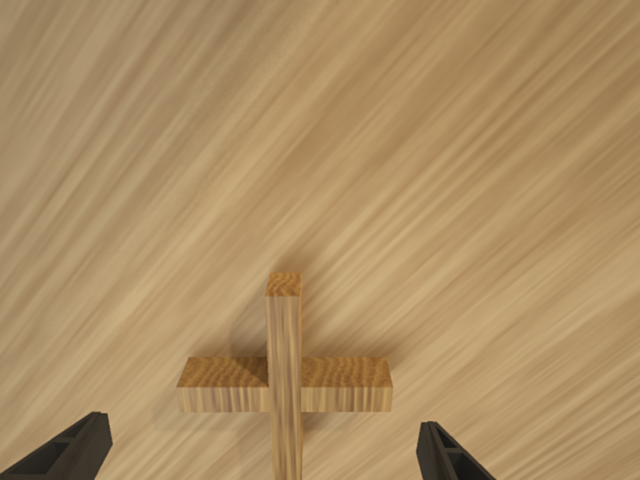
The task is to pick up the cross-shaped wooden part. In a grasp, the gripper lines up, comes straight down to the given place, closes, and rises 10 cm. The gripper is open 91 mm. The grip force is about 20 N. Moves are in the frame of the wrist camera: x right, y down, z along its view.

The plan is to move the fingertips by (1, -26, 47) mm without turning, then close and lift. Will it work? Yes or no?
No

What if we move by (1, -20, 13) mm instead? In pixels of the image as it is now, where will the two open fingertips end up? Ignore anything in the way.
(132, 350) and (411, 359)

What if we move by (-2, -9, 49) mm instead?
(165, 352) and (387, 360)

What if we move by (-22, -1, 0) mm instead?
(38, 424) and (346, 432)
